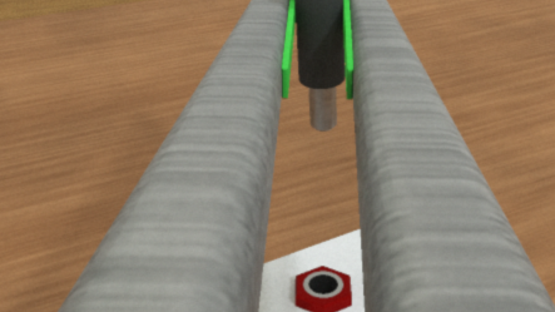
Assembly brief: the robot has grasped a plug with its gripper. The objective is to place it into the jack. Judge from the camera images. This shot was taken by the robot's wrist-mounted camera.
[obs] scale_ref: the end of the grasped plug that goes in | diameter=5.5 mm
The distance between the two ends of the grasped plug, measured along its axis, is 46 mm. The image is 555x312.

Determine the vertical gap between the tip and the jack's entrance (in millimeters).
29 mm
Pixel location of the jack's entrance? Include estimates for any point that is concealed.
(323, 284)
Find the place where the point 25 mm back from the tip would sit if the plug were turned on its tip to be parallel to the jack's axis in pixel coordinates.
(325, 9)
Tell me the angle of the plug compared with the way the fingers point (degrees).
90 degrees
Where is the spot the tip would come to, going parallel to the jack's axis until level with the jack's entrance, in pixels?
(322, 248)
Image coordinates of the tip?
(323, 126)
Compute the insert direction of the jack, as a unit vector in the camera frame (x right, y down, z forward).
[-0.01, 0.96, 0.28]
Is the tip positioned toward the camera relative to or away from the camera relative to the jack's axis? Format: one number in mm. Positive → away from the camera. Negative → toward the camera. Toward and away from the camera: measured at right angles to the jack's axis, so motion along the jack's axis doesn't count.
+12
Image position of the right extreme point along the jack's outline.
(338, 284)
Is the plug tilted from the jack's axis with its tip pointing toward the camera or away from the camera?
Away
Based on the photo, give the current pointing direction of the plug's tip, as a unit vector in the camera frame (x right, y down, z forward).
[0.03, 0.94, 0.34]
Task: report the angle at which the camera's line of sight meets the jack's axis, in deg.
52 degrees
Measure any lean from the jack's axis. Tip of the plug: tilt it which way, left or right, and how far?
3° to the left
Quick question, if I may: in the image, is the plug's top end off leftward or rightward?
It is off 3° leftward.
